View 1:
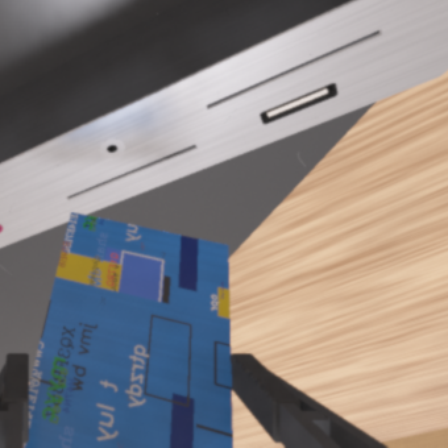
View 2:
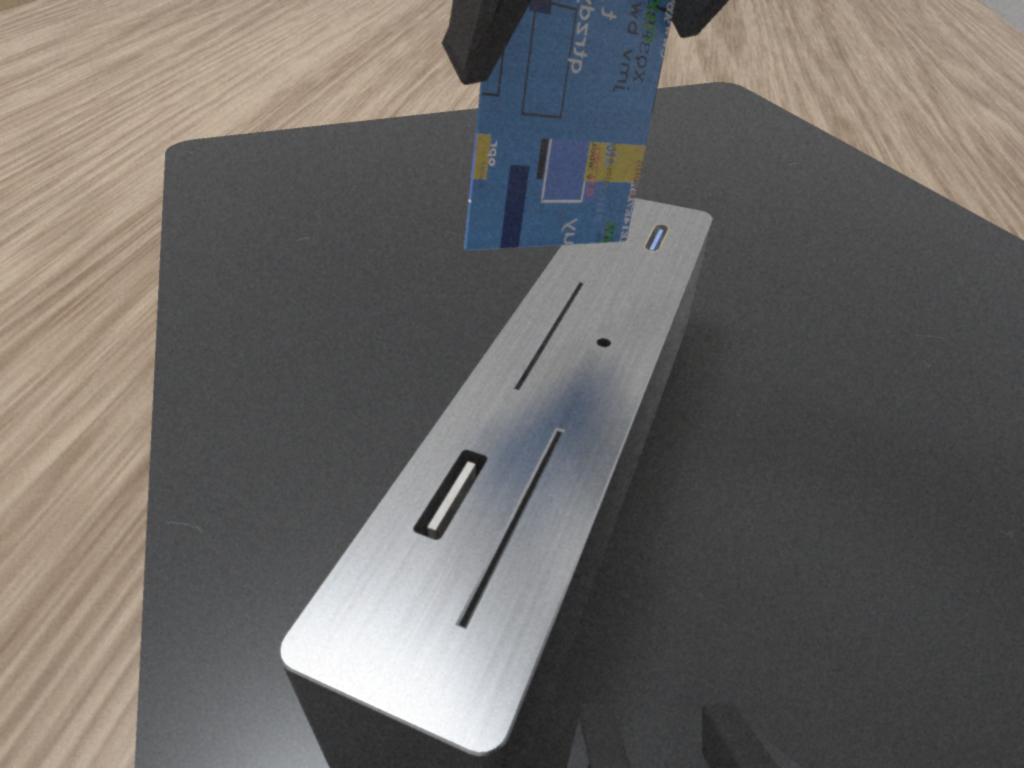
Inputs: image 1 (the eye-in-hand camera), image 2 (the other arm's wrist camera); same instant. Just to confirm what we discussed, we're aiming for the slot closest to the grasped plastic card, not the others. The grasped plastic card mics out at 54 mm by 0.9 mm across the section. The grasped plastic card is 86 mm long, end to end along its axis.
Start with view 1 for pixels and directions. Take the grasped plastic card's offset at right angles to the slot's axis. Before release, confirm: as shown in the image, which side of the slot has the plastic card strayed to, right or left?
Right
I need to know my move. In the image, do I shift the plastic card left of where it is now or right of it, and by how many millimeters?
Left of it, 1.8 mm
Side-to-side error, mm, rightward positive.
1.8 mm
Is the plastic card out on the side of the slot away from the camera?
Yes
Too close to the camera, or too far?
Too far.
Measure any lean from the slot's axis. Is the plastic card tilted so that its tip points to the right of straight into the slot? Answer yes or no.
yes
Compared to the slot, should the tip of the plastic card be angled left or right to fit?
Left.
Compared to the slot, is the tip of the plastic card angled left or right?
Right.
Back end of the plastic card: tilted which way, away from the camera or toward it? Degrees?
Away from the camera, 5°
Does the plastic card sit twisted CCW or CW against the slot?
It sits twisted 31° CW.
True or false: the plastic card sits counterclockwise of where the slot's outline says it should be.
False.
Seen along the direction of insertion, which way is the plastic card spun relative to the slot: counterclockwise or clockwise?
It's spun clockwise.
